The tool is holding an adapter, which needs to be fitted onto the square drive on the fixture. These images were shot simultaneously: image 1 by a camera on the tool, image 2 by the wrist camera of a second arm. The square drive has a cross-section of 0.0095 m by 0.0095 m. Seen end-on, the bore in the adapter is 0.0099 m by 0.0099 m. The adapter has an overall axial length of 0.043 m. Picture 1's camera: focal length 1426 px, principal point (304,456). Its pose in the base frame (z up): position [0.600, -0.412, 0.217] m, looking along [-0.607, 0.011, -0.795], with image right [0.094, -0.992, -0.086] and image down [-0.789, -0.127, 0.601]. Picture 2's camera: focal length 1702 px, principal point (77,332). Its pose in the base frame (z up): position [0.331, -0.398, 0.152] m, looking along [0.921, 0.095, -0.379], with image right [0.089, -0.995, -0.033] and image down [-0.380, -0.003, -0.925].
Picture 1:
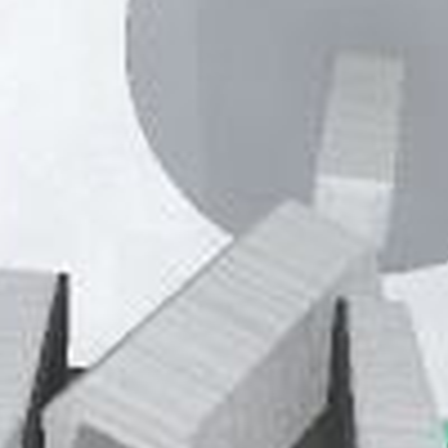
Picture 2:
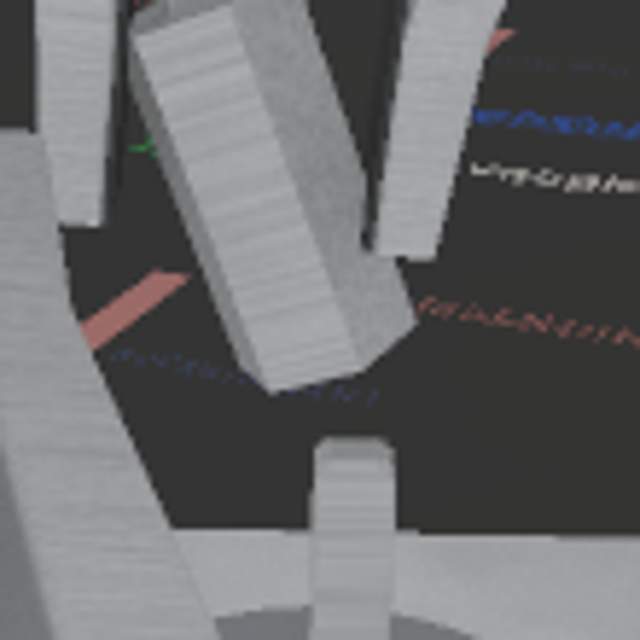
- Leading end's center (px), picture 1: (309,285)
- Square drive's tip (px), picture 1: (349,220)
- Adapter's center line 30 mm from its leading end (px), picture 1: (184,412)
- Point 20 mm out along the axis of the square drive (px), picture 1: (338,304)
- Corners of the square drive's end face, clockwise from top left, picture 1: (321,187), (385,196), (376,252), (314,243)
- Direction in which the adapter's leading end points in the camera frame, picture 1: [0.42, -0.52, 0.75]
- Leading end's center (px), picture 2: (327,347)
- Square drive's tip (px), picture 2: (354,449)
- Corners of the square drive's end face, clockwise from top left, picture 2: (321,435), (385,436), (389,464), (323,463)
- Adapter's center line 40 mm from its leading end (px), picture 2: (208,27)
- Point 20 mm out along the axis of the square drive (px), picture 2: (359,294)
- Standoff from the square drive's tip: 14 mm
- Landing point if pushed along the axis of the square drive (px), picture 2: (325,455)
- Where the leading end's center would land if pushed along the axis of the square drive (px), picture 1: (318,227)
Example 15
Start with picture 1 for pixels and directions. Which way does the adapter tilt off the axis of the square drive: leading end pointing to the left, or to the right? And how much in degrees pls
Right, 20 degrees
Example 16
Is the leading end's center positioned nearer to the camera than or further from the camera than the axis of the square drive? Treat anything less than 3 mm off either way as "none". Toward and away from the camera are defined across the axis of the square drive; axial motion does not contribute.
none
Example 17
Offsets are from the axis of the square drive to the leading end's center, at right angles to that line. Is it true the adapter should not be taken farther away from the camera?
Yes
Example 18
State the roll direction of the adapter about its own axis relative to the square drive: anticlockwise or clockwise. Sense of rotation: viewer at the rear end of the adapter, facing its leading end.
Clockwise
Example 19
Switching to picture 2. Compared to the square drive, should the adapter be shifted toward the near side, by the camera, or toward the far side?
Toward the far side, 2 mm.
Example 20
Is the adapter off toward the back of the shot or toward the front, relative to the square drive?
Toward the front
